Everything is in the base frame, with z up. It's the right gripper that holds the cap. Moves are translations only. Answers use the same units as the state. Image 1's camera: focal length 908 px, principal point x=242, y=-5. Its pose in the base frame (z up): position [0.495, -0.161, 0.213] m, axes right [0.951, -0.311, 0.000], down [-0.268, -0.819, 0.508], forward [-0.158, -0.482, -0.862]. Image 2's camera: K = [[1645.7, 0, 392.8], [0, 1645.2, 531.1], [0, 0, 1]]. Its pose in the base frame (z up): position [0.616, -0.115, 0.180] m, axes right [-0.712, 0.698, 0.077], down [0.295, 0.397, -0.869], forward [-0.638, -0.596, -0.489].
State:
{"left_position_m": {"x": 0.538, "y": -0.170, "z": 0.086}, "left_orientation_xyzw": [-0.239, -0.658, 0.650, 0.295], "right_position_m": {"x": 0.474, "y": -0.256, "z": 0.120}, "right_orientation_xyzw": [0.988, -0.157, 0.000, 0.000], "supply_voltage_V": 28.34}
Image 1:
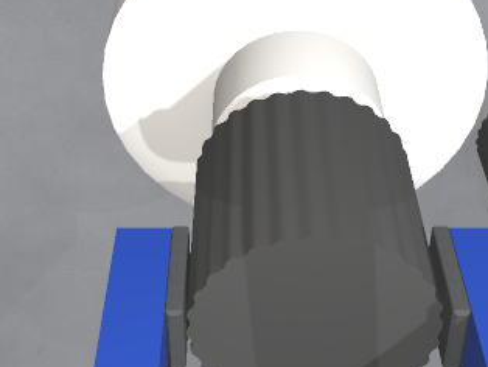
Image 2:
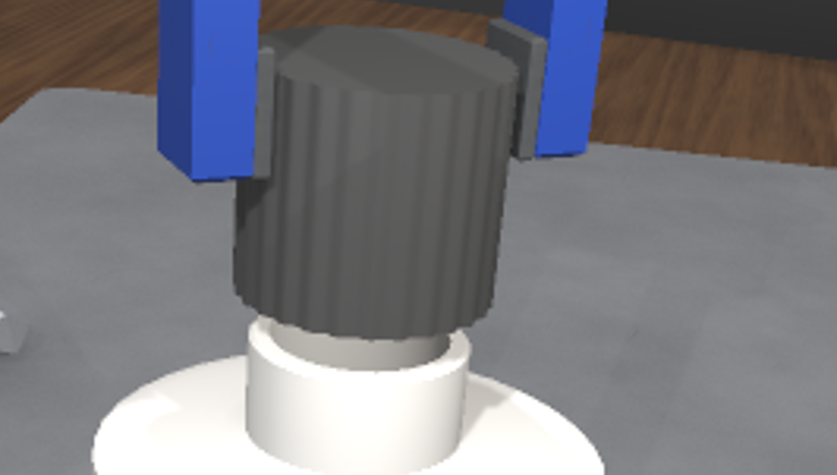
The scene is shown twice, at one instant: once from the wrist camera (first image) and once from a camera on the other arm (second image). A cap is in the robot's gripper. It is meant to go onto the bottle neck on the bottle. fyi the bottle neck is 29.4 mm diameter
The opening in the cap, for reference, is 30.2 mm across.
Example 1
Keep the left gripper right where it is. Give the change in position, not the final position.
{"x": 0.000, "y": 0.000, "z": 0.000}

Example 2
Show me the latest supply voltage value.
28.34 V
